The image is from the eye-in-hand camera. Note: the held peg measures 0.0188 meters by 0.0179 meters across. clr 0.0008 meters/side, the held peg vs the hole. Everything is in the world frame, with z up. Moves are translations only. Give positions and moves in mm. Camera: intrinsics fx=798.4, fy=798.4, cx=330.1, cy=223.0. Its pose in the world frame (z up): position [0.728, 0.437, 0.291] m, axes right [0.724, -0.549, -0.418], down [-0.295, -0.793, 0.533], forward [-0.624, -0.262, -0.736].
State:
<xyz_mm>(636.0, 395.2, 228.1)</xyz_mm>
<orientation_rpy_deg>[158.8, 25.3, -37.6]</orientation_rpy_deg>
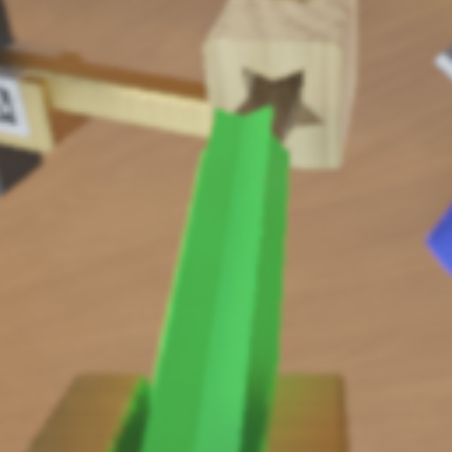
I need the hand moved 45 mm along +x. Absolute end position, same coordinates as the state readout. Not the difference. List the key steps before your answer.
Now at (636.0, 395.2, 228.1)
Move by (45.0, 0.0, 0.0)
x: 636.0 + 45.0 = 681.0
y: 395.2 + 0.0 = 395.2
z: 228.1 + 0.0 = 228.1
=> (681.0, 395.2, 228.1)
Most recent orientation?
[158.8, 25.3, -37.6]
